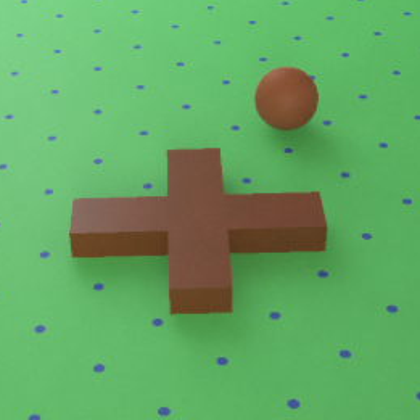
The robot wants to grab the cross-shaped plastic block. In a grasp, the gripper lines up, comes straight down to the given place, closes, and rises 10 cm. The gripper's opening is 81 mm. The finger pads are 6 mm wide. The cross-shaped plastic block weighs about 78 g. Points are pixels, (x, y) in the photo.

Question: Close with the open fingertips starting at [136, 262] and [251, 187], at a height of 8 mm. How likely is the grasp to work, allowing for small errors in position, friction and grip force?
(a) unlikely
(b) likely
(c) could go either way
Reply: b
